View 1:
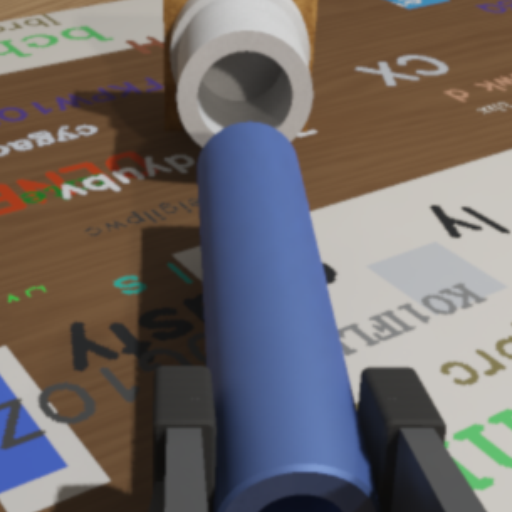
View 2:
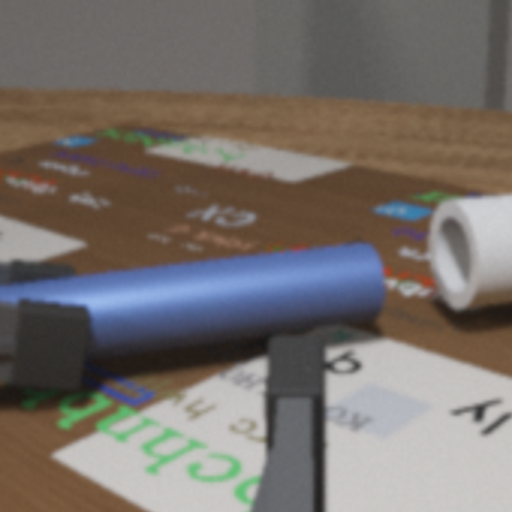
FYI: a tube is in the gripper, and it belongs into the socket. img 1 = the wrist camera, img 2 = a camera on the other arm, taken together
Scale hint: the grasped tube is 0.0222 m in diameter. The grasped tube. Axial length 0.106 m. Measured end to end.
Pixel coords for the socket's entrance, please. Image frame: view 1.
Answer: [245, 98]

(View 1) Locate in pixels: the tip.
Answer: [247, 169]

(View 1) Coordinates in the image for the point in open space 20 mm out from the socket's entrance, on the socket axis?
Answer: [249, 133]

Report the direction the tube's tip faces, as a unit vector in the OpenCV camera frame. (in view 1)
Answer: [-0.03, -0.61, 0.80]

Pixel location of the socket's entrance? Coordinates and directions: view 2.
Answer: [453, 254]

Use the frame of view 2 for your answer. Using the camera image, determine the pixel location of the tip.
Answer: [369, 281]

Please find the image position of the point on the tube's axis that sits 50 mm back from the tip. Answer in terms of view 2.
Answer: [200, 302]

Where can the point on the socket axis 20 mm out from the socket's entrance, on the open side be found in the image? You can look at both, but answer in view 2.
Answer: [391, 261]

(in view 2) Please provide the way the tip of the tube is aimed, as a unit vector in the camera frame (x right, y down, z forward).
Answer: [0.93, -0.13, 0.35]

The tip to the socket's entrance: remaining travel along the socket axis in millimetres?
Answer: 26.6 mm

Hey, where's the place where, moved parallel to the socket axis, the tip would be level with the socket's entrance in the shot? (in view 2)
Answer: [451, 272]

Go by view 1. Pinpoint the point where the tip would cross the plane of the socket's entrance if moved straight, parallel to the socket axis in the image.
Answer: [241, 120]

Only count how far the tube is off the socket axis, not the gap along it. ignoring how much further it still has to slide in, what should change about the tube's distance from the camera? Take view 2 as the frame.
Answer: make it closer

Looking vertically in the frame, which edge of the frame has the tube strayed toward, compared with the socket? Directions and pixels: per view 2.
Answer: The bottom edge

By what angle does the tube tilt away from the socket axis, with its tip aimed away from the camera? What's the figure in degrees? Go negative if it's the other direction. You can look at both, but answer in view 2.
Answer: +0.8

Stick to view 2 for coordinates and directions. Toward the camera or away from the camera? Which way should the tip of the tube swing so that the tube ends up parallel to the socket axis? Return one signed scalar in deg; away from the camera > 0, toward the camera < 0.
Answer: -0.8
